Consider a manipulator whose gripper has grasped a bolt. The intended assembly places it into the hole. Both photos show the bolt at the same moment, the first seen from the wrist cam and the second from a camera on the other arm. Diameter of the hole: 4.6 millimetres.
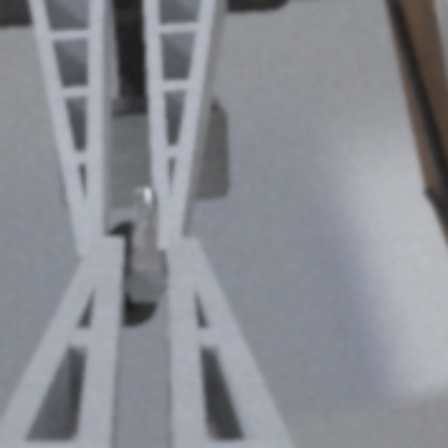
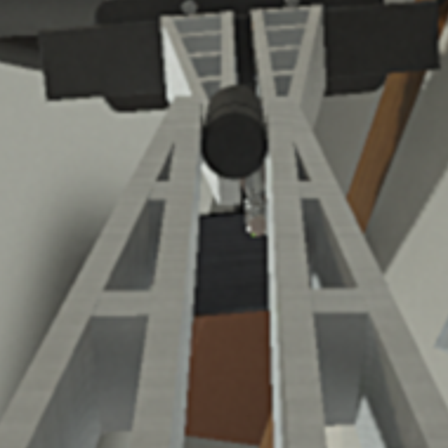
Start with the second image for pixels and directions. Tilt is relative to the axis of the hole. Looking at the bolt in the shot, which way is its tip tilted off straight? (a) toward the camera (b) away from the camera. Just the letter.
b
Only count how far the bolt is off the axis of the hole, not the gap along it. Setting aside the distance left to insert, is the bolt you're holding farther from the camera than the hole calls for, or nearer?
Farther
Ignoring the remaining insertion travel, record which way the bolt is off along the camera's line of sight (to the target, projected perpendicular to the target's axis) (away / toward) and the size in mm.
Away, 21 mm
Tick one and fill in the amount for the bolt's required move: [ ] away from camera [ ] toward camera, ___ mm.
Toward camera, 21 mm
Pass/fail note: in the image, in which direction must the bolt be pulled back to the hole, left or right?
Left
